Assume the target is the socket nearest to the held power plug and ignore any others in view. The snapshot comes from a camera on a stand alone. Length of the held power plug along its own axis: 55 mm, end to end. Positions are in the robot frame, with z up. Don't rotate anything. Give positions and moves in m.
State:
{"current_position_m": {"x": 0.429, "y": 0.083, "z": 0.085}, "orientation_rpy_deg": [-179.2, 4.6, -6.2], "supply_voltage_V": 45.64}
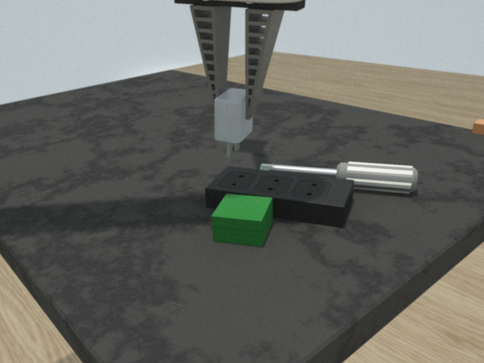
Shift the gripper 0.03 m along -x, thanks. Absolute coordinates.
{"x": 0.399, "y": 0.083, "z": 0.085}
